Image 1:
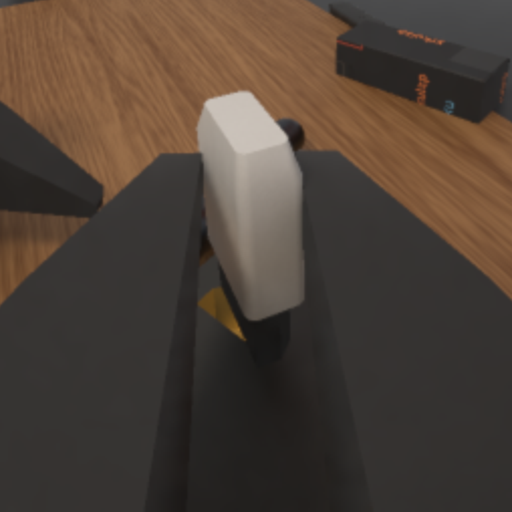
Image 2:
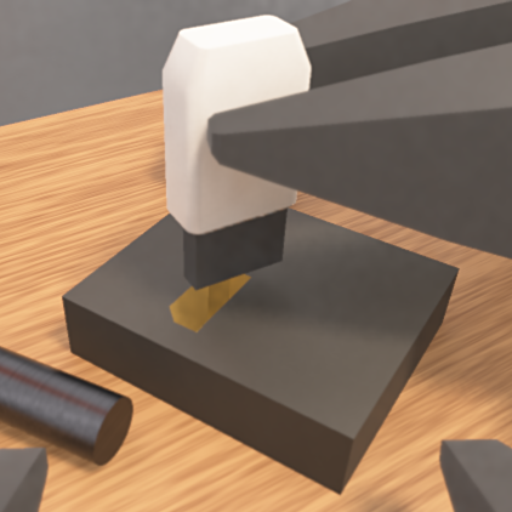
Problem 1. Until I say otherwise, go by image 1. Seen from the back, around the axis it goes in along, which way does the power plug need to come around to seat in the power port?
Counterclockwise
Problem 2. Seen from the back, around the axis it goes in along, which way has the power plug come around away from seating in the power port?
Clockwise
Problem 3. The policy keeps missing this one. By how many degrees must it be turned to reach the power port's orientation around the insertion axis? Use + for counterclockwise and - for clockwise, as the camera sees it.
27.5°
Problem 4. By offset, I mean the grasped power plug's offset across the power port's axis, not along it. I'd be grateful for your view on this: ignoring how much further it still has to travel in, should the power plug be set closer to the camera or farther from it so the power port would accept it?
farther
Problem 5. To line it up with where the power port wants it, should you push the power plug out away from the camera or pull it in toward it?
Push out
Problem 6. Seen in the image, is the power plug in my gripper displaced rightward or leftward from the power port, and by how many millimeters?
Rightward, 2 mm
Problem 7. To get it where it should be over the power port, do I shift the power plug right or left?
left
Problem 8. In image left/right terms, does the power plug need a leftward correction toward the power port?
Yes
